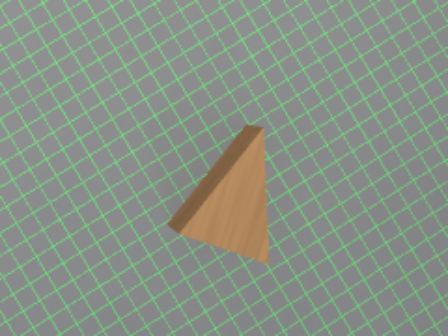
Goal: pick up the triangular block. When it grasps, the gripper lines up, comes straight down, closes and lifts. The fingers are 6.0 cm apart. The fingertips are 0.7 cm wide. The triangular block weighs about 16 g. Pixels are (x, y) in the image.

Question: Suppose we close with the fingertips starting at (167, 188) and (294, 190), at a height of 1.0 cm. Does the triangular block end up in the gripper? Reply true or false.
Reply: true
